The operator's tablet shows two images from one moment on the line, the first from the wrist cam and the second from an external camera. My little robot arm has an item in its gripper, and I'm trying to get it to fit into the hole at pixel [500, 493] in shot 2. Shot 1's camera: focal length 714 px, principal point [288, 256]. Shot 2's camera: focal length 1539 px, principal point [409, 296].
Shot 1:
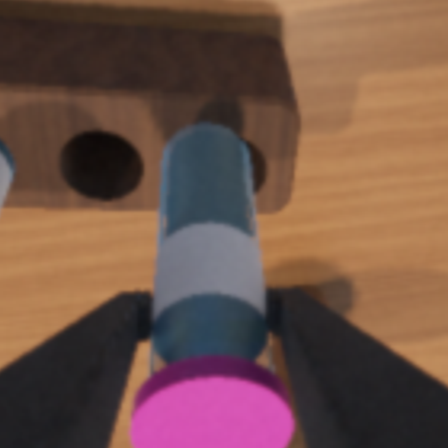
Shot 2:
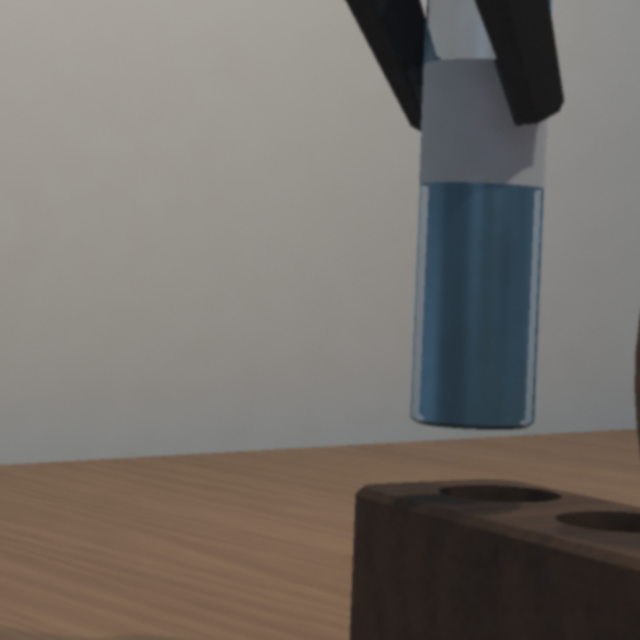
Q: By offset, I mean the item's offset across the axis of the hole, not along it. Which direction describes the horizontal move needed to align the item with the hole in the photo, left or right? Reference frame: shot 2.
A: Right
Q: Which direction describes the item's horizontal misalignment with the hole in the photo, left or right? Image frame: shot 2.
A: Left
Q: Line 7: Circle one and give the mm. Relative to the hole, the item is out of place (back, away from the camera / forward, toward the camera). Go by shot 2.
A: Forward, toward the camera, 14.3 mm
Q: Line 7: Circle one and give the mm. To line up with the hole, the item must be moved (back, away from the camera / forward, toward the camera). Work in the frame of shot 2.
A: Back, away from the camera, 14.3 mm
